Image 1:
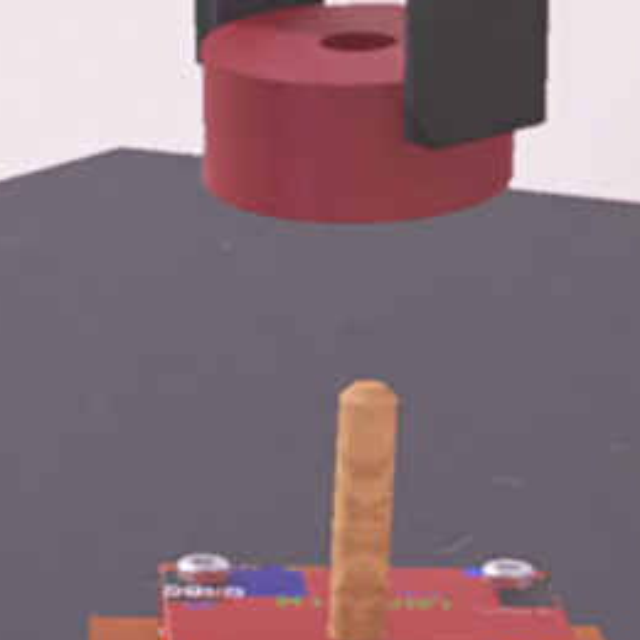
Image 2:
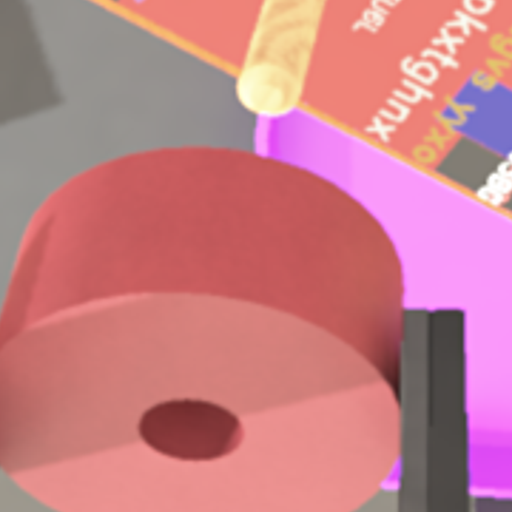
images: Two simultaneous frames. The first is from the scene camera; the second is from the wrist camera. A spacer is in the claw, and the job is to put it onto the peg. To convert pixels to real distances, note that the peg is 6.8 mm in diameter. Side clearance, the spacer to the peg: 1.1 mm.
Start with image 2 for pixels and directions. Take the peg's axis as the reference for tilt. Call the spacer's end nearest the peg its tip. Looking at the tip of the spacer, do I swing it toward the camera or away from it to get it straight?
Away
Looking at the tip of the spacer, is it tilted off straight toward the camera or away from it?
Toward
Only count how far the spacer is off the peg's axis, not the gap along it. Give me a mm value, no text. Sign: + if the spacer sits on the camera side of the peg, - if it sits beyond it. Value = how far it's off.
-2.7
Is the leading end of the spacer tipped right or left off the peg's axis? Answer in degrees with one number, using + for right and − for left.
-6
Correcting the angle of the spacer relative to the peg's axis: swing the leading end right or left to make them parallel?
Right
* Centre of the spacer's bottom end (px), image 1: (357, 176)
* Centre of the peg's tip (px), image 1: (369, 385)
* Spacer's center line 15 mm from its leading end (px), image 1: (358, 51)
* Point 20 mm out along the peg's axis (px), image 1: (377, 219)
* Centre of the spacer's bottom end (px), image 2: (214, 281)
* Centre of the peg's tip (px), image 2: (266, 98)
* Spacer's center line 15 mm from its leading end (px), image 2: (193, 419)
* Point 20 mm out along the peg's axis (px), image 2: (229, 222)
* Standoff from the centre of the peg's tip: 25.2 mm
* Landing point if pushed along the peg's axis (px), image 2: (262, 118)
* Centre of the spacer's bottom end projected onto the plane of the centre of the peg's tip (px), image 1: (348, 386)
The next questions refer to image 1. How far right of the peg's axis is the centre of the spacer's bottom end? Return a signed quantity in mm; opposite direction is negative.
-2.5
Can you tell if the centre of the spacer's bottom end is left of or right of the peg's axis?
Left
